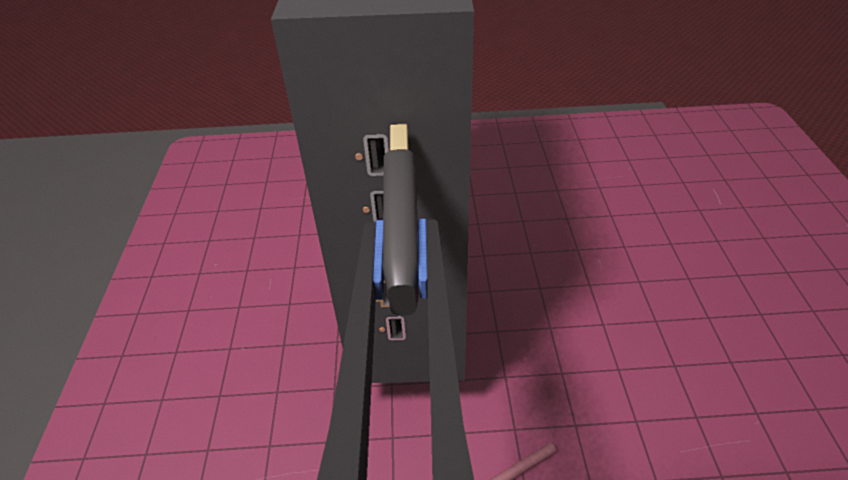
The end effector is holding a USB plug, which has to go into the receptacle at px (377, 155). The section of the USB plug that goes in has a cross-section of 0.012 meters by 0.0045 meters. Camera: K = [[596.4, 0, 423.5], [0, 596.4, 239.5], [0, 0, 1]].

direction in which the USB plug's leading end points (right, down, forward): [-0.04, -0.76, 0.64]
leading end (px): (399, 141)
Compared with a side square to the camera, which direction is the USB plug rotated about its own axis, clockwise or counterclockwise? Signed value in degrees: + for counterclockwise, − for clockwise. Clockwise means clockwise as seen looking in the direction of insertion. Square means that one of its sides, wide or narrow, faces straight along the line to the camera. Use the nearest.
3
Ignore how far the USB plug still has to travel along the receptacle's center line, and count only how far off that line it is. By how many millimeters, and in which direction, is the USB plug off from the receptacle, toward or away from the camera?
6.6 mm toward the camera
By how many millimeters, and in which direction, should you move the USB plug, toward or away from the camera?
6.6 mm away from the camera
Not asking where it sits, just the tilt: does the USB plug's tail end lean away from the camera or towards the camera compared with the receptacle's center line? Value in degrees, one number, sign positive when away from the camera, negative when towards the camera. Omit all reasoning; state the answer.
6
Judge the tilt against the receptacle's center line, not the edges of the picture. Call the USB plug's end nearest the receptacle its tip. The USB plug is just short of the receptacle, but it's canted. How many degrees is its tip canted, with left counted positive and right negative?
+2°
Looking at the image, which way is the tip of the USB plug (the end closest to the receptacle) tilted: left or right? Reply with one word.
left
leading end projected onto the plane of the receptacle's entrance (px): (400, 137)
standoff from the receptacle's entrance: 1.7 mm
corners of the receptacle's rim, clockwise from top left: (366, 138), (383, 137), (387, 172), (370, 173)
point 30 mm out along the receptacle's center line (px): (372, 226)
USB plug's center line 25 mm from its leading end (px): (400, 206)
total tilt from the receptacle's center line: 6°
